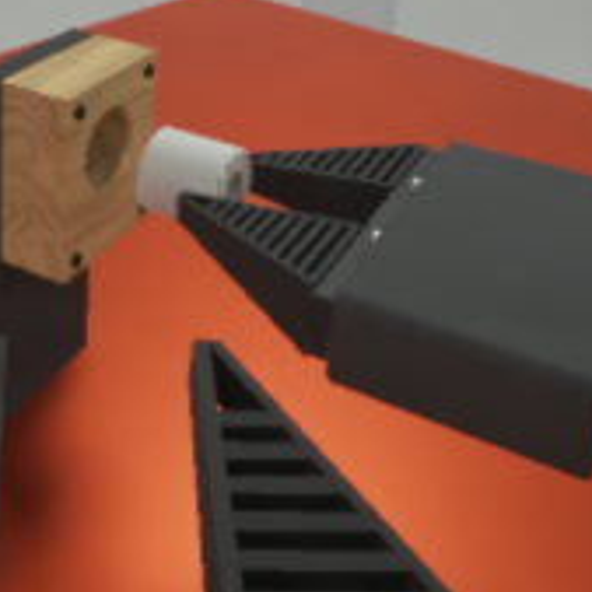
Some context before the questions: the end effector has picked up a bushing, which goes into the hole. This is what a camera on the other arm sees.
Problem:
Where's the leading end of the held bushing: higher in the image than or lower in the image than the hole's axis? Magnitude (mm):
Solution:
lower, 1 mm
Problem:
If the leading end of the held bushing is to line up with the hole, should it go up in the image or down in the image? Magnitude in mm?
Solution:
up, 1 mm
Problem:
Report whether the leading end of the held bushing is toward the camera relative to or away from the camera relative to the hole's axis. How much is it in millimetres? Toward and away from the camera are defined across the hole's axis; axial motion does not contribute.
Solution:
Unclear from this view: probably between 8 mm toward and 3 mm away. A closer look or another angle would help.
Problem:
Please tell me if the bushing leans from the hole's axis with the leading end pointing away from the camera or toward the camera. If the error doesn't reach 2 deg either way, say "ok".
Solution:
ok
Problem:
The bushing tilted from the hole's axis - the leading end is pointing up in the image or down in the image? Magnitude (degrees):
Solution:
0 deg
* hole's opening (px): (109, 149)
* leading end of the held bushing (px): (157, 168)
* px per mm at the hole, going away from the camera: 1.5
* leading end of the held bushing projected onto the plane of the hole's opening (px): (109, 154)
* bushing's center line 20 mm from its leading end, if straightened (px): (218, 187)
